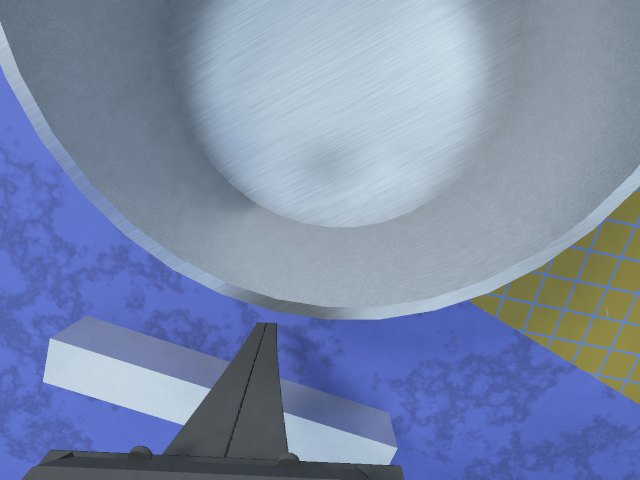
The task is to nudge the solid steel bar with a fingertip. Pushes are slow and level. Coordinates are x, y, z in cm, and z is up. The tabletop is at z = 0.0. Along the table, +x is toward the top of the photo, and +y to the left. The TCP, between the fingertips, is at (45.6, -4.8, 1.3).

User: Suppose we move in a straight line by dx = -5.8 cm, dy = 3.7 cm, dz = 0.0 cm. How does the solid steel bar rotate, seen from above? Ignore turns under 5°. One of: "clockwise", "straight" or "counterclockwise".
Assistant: counterclockwise
